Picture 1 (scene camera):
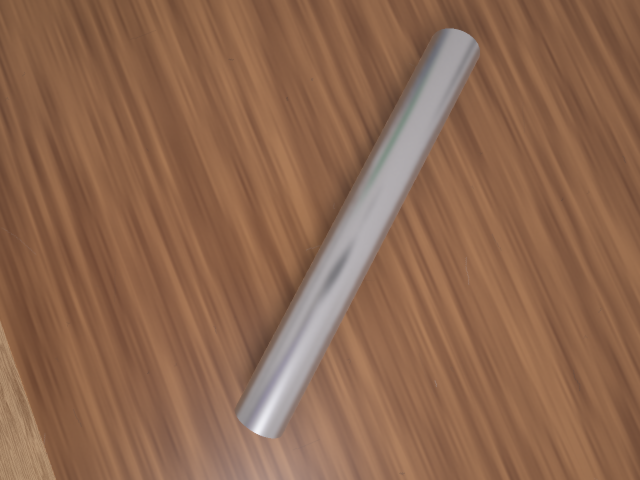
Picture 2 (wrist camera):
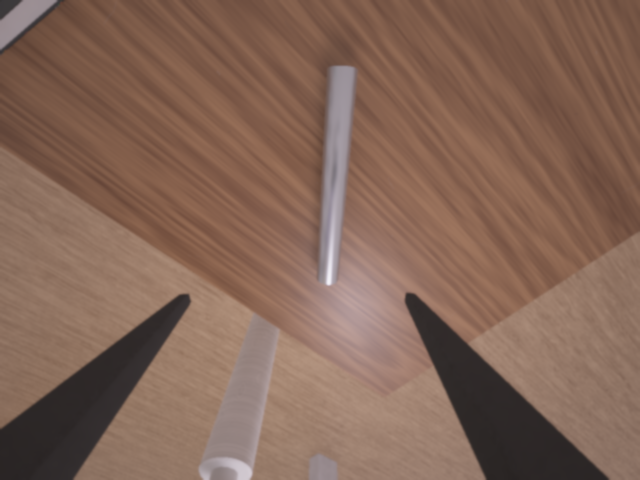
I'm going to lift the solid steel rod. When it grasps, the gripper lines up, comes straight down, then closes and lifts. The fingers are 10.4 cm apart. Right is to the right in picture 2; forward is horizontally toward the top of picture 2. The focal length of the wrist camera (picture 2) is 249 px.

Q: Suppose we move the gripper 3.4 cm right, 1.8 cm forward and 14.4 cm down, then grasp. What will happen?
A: It's held firmly, and lifts cleanly.
